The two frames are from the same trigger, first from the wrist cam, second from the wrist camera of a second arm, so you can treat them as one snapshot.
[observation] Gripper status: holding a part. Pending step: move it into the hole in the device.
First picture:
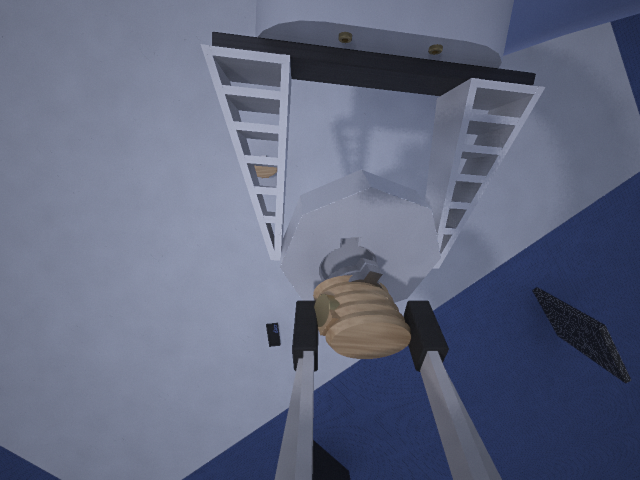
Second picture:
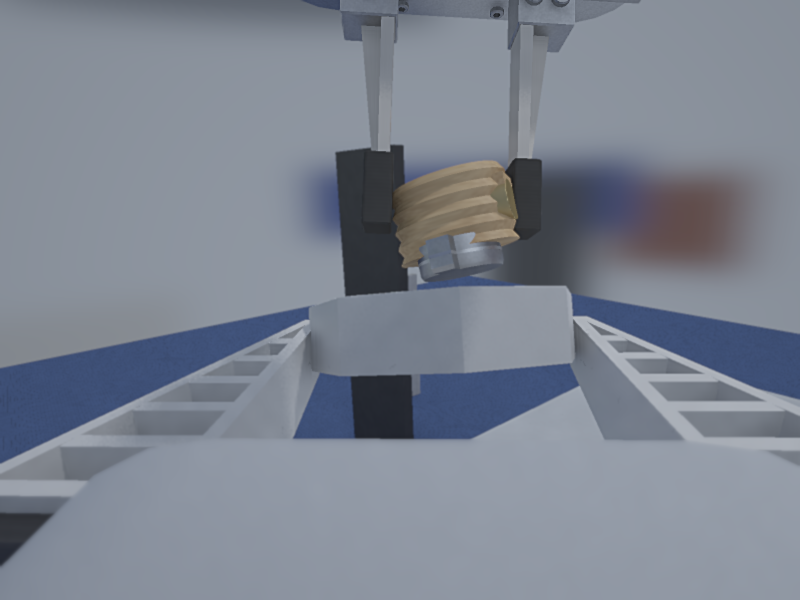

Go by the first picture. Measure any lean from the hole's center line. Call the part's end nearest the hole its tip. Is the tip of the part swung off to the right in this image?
No.
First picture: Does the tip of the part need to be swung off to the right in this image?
Yes.
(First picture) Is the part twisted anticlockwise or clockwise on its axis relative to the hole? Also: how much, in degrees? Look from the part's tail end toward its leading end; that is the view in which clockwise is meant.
clockwise, 27°
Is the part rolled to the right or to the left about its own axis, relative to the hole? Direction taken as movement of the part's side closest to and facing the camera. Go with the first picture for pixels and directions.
right
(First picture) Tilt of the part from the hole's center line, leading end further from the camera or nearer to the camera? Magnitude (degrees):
nearer, 2°
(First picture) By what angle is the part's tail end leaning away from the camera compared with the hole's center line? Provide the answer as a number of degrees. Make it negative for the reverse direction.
+2
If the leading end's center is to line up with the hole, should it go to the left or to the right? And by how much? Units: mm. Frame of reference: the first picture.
right, 2 mm
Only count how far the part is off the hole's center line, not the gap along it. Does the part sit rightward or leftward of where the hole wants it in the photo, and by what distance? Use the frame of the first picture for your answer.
Leftward, 2 mm
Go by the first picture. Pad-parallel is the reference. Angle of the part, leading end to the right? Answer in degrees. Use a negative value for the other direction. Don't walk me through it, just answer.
-13
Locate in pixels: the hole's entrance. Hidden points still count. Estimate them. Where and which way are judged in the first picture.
x=348, y=269
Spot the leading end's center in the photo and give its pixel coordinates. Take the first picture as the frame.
x=348, y=285
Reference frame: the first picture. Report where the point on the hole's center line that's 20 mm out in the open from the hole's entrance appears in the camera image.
x=357, y=302
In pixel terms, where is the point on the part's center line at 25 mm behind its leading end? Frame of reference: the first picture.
x=369, y=333
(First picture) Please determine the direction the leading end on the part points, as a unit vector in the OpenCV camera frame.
[-0.23, -0.57, 0.79]
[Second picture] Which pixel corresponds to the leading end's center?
x=462, y=273
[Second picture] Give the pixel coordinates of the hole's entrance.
x=461, y=300
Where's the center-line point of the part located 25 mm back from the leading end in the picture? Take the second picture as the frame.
x=446, y=192
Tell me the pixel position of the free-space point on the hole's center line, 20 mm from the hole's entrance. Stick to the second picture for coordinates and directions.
x=457, y=232
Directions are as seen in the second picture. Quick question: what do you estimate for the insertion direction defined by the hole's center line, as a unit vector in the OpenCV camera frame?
[0.05, 1.00, -0.06]
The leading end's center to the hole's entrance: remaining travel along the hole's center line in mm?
8 mm
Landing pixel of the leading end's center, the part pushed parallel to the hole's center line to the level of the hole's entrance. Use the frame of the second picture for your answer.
x=464, y=300
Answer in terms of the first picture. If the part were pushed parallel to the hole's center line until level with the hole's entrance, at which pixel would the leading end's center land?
x=345, y=273
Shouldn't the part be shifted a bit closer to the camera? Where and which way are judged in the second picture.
Yes
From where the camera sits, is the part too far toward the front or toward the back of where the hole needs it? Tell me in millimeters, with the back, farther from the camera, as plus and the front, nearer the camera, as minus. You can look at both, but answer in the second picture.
+3 mm
